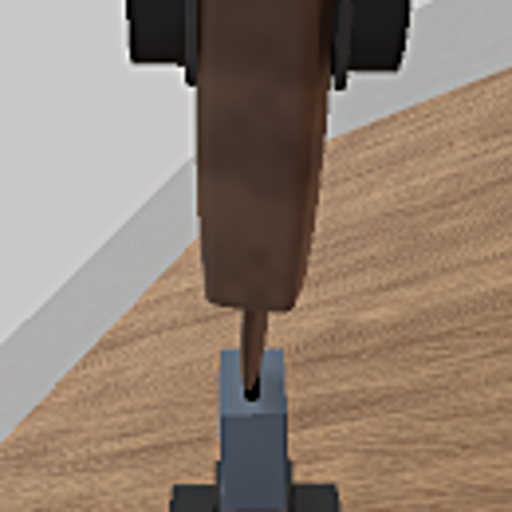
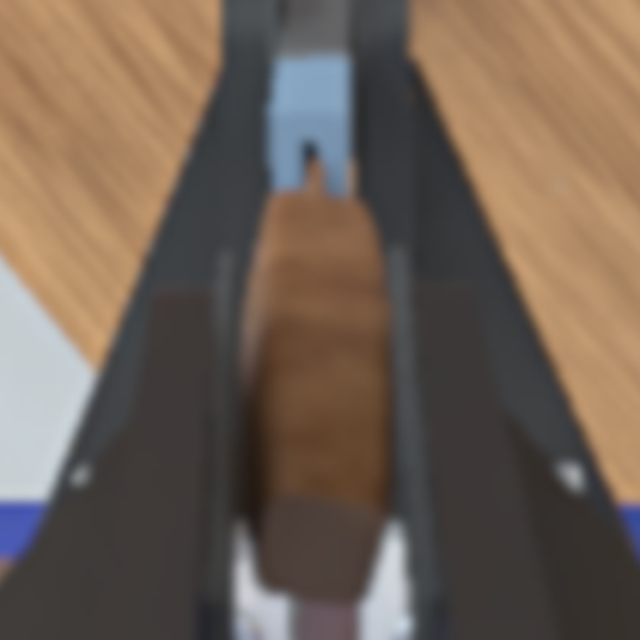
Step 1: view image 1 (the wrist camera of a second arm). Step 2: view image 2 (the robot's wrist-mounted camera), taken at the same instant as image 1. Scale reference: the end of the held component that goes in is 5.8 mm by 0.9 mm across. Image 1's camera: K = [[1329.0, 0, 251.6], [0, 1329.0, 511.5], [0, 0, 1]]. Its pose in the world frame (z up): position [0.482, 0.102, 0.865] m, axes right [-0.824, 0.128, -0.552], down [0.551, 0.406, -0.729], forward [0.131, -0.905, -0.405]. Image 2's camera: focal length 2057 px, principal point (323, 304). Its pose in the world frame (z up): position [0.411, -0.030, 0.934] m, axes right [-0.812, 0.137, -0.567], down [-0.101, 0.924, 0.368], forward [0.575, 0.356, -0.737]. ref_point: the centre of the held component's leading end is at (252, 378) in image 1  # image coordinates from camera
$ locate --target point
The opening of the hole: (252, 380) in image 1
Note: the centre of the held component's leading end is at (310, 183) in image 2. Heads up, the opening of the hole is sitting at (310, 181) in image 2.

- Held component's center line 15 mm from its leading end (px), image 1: (260, 181)
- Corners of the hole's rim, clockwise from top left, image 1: (244, 360), (259, 360), (261, 400), (244, 401)
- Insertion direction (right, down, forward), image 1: [0.02, 0.82, 0.57]
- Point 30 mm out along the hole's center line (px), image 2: (288, 453)
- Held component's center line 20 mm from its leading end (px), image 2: (315, 353)
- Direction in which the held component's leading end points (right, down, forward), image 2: [-0.02, -0.53, 0.85]
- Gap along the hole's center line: 0 mm
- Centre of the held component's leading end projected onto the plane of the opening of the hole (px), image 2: (310, 182)
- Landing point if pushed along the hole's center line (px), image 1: (252, 381)
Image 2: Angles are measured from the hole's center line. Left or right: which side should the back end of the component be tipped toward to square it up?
Left
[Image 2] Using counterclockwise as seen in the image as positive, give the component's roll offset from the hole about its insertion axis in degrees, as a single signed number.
-13
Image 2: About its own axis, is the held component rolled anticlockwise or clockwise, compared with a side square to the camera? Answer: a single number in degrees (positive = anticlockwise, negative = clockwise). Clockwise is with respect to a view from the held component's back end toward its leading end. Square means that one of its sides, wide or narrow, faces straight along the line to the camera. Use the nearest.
-13
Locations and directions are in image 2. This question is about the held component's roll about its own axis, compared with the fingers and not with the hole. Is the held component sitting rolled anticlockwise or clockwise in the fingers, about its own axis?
Clockwise
